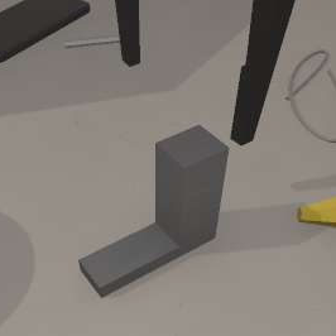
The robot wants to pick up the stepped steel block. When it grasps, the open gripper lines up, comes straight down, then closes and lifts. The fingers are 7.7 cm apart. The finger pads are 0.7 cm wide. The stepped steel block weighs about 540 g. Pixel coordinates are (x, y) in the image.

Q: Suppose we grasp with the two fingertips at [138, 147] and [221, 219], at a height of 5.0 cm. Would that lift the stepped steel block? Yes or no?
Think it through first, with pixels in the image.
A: Way in: clear.
The fingers overlap it by 2.0 cm from their tips.
Width at the pads: 2.5 cm
Once gripped, the pads press on it head-on.
Weight: about 540 g
Center of mass: [175, 209], 0.0 cm horizontally from the middle of where it's gripped
The pads can hold that.
Answer: Yes
